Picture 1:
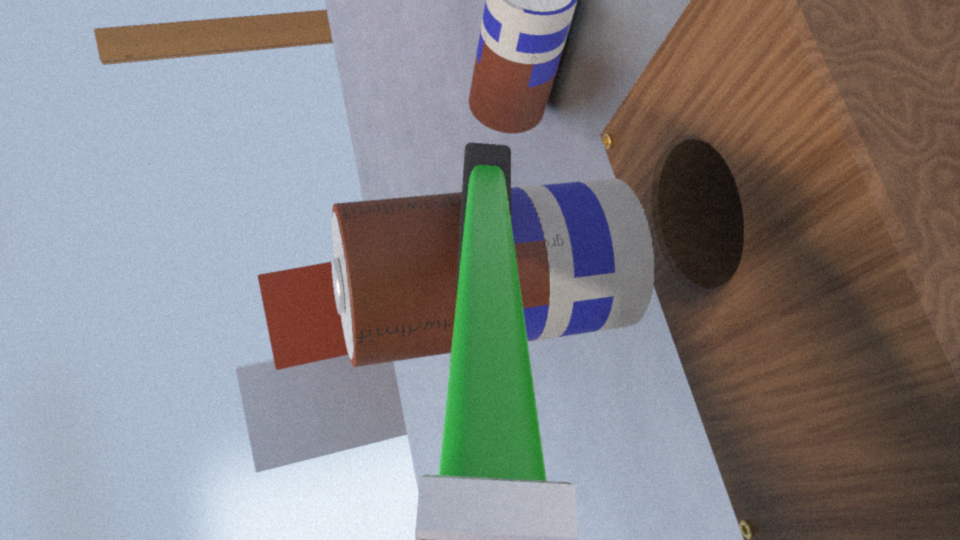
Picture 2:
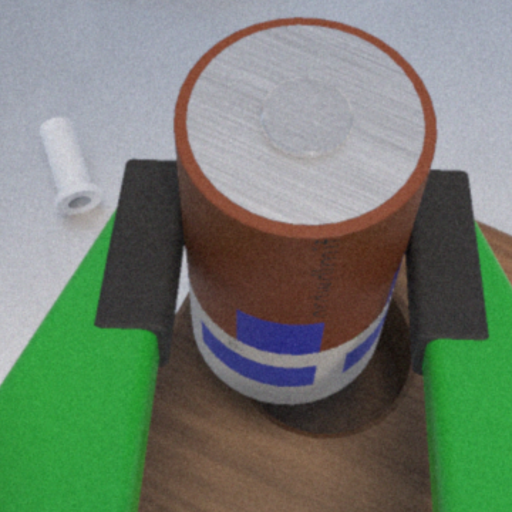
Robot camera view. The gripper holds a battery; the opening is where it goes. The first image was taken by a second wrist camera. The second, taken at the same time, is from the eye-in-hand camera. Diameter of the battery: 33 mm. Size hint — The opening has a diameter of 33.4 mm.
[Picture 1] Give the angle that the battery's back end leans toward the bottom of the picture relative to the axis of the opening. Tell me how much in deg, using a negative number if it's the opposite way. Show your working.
Tip at x=619, y=252
50 mm back along its center line: x=396, y=279
If it were straight, that would be at x=399, y=295
The difference has a component of 17.0 px toward the top of the picture
At about 4.91 px/mm, that's 17.0 / 4.91 = 3.5 mm
Its back end leans asin(3.5 / 50) = 4° that way, so its tip points toward the bottom of the picture
Answer: -4
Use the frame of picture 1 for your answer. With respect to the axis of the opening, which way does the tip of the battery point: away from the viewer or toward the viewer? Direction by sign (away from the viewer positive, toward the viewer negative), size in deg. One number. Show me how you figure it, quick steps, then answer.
Tip at x=619, y=252
50 mm back along its center line: x=396, y=279
If it were straight, that would be at x=399, y=295
The difference has a component of 0.9 px away from the viewer
At about 0.82 px/mm, that's 0.9 / 0.82 = 1.1 mm
Its back end leans asin(1.1 / 50) = 1° that way, so its tip points toward the viewer
Answer: -1
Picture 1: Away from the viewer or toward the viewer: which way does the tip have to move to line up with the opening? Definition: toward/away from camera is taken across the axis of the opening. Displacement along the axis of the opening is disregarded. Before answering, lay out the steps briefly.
Picture 1: tip at x=619, y=252, opening at x=693, y=215
Picture 2: tip at x=286, y=314, opening at x=325, y=345
Let g be the gap along the axis, d the offset away from picture 1's camera, and s the offset downward in picture 1
s ≈ 5.0 mm
In picture 1 it looks 17.0 mm out along the axis: 0.85 g + 0.53 d - 0.01 s = 17.0
In picture 2 it looks -7.3 mm across the axis (right is positive): -0.8 d - 0.6 s = -7.3
Solving: g = 16.7 mm, d = 5.4 mm
Answer: toward
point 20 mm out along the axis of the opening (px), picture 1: x=612, y=230
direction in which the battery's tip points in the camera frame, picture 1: [0.96, -0.11, 0.27]
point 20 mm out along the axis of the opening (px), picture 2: x=329, y=309
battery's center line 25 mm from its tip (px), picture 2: x=293, y=250
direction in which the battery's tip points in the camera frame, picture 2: [-0.06, 0.47, 0.88]
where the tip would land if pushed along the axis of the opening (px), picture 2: x=286, y=344
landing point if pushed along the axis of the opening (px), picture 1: x=684, y=239
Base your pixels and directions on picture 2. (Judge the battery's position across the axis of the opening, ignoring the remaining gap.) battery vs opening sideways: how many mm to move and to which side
7.3 mm, right
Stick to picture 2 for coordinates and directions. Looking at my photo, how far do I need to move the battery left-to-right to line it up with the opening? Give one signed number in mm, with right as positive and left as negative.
+7.3 mm
